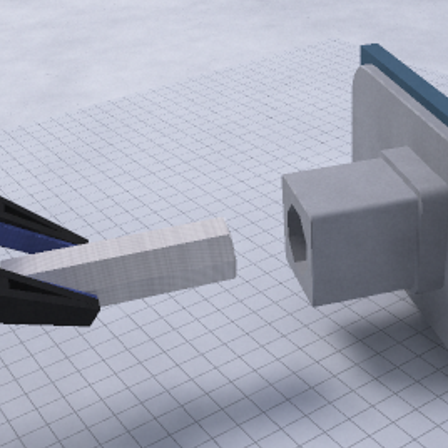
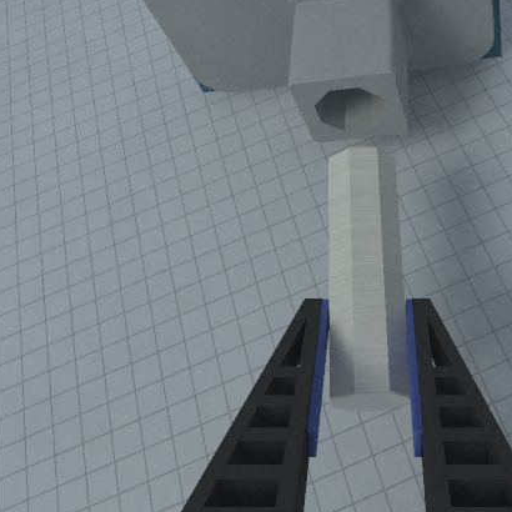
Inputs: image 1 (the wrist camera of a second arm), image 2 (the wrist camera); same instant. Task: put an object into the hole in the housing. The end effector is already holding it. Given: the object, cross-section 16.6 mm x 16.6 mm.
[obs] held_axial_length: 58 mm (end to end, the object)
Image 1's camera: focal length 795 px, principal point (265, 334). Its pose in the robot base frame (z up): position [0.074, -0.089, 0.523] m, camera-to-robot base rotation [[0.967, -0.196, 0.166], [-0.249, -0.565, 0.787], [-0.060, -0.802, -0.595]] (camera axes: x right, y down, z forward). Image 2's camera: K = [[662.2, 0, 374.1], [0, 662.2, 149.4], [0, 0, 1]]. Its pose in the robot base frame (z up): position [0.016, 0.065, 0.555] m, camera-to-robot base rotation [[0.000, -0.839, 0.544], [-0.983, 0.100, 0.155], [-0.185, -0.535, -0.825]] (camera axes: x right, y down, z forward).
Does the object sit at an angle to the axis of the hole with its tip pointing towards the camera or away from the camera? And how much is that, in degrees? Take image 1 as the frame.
2 degrees away
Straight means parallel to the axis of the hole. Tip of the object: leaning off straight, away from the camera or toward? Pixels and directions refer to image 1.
Away
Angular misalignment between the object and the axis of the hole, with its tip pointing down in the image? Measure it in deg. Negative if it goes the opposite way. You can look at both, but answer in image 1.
-1
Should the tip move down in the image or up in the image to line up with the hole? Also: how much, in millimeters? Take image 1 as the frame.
1.3 mm down
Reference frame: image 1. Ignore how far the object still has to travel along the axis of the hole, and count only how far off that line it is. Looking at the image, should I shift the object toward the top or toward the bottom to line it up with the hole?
Shift it toward the bottom of the image.
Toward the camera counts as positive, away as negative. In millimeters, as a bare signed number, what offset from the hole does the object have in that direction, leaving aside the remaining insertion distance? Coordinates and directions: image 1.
5.2
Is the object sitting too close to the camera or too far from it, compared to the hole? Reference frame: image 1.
Too close
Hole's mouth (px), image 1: (297, 240)
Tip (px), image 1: (228, 247)
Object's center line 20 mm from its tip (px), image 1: (155, 262)
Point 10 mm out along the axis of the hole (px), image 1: (262, 246)
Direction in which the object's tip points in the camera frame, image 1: [0.96, -0.22, 0.20]
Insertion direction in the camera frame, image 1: [0.97, -0.20, 0.17]
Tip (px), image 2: (361, 164)
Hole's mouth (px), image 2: (351, 110)
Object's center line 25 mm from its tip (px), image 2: (364, 254)
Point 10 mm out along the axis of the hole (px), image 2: (350, 140)
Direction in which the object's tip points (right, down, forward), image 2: [-0.04, -0.83, 0.55]
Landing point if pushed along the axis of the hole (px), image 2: (362, 100)
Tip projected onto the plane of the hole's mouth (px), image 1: (300, 234)
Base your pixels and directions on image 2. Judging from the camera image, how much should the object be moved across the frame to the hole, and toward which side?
2.9 mm toward the left
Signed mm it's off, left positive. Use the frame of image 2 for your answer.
-2.9 mm
